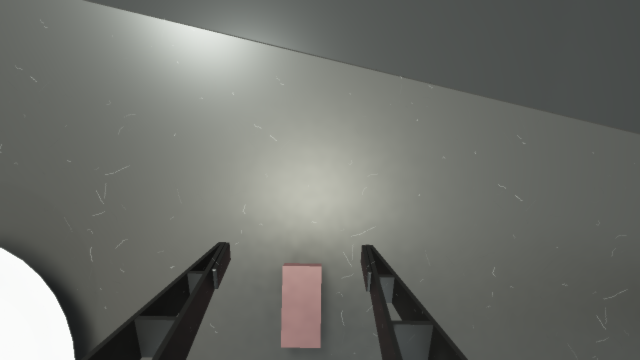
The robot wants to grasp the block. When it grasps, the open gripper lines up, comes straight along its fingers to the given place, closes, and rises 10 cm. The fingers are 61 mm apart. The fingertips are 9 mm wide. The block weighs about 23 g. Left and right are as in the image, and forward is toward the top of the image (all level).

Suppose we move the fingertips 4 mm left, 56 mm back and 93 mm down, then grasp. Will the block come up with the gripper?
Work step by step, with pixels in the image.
Open fingertips: [255, 315] and [340, 316]
Their height above the table: 24 mm
Way in: clear.
Between the pads: nothing. They close 8 mm short of it.
Answer: No.
